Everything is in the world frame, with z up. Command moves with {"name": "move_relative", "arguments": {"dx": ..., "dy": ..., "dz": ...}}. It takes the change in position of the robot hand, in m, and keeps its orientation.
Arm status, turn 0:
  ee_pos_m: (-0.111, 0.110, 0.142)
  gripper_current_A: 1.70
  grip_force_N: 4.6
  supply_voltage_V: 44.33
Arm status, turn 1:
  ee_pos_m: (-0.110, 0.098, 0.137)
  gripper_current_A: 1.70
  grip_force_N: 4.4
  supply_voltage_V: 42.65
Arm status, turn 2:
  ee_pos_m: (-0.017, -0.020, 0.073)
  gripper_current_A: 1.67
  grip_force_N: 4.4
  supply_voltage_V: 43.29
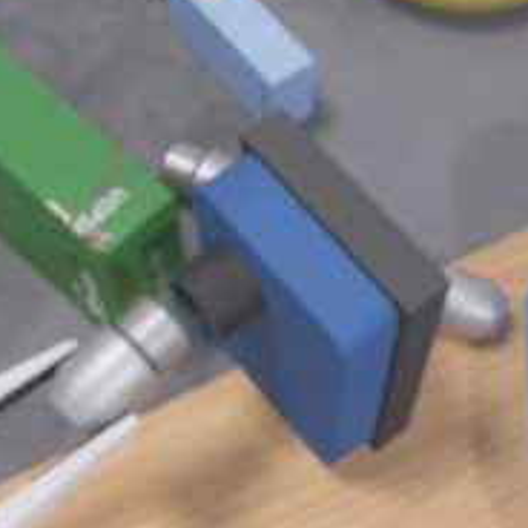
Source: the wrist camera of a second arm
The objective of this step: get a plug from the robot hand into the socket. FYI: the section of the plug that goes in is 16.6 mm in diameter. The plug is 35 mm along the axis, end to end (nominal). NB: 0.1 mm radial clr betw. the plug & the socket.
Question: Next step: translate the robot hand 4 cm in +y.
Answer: {"name": "move_relative", "arguments": {"dx": 0.000, "dy": 0.040, "dz": 0.000}}
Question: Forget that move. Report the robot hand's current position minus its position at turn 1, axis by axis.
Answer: (0.093, -0.118, -0.064)
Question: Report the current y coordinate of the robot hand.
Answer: -0.020
